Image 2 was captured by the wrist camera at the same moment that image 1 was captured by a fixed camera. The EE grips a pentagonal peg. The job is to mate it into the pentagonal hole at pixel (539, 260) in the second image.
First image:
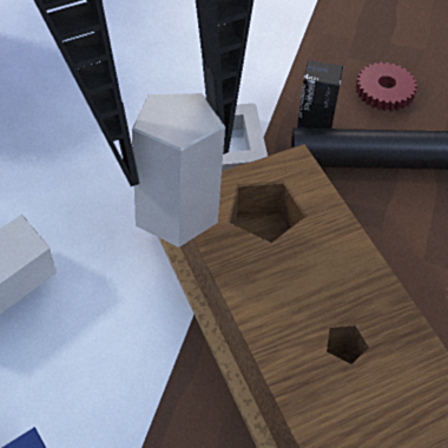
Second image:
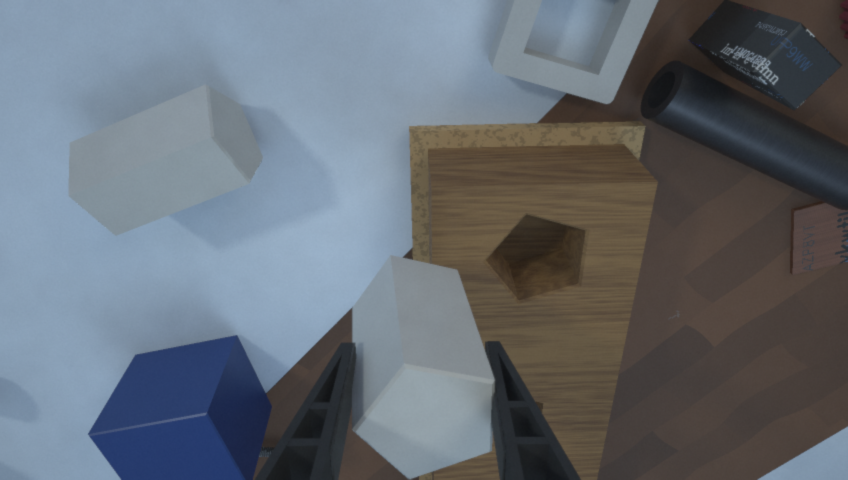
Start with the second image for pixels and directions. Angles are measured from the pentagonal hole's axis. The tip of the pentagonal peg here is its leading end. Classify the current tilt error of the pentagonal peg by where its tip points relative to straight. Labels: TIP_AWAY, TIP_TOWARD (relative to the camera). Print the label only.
TIP_AWAY
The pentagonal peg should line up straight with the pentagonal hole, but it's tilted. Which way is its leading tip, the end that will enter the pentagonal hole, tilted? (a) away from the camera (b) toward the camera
a
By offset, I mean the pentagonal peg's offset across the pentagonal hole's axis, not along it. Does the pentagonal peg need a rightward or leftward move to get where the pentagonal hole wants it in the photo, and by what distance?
Rightward, 42.9 mm
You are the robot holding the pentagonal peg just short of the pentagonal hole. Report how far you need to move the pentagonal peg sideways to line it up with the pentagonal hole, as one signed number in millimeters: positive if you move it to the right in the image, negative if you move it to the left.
+42.9 mm
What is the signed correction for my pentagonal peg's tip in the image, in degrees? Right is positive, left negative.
6°
